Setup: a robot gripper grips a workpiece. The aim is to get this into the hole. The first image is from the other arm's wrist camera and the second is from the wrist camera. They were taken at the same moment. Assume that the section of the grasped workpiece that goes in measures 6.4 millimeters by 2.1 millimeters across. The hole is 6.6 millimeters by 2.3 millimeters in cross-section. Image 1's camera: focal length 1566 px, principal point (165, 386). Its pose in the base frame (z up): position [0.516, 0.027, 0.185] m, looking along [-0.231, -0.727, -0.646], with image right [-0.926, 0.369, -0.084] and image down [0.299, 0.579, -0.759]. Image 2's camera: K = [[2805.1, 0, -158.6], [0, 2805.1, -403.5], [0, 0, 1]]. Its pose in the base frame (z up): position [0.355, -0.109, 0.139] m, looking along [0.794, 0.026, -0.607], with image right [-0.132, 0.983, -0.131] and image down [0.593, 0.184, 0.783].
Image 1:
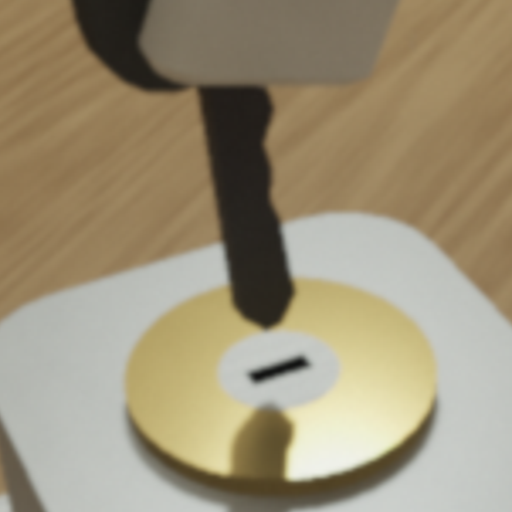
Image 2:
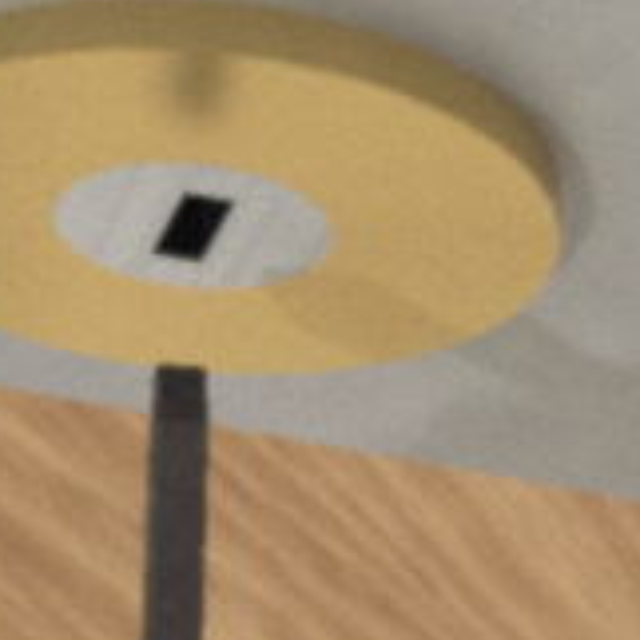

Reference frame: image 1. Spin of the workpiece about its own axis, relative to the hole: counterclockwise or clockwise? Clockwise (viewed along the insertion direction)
counterclockwise
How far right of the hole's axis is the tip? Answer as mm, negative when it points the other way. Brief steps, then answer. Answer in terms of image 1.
Tip at (268, 322), hole at (279, 369)
Gap along the axis ≈ 6.5 mm
Pushed straight in, it lands at (271, 372)
Its miss has a component of 7.7 px left
Scale that way ≈ 9.88 px/mm
Offset = 7.7 / 9.88 = 0.8 mm
So: -0.8
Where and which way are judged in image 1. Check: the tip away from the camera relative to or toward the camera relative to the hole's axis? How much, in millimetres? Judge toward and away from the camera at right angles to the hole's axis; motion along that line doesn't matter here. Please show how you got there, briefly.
Image 1: tip at (268, 322), hole at (279, 369)
Image 2: tip at (179, 371), hole at (192, 227)
Let g be the gap along the axis, d the offset away from image 1's camera, and s the offset to the right in image 1
s ≈ -0.8 mm
In image 1 it looks 4.7 mm out along the axis: 0.77 g + 0.64 d = 4.7
In image 2 it looks 6.2 mm out along the axis: 0.9 g - 0.25 d - 0.36 s = 6.2
Solving: g = 6.5 mm, d = -0.4 mm
So: toward, 0.4 mm
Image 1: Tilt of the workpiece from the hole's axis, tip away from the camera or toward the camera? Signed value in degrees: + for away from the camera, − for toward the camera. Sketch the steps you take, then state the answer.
If it were straight, the workpiece would be seen about 52° from end-on
It's seen about 47° from end-on
Its back end leans 52 - 47 = 5° toward the camera, so its tip points away from the camera
So: 5
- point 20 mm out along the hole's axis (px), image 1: (271, 205)
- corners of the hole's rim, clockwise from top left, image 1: (244, 373), (303, 353), (313, 366), (253, 386)
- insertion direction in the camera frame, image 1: [0.08, 0.76, 0.65]
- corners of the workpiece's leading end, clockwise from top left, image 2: (157, 363), (205, 367), (201, 380), (153, 376)
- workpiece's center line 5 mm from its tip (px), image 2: (176, 488)
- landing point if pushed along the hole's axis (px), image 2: (187, 234)
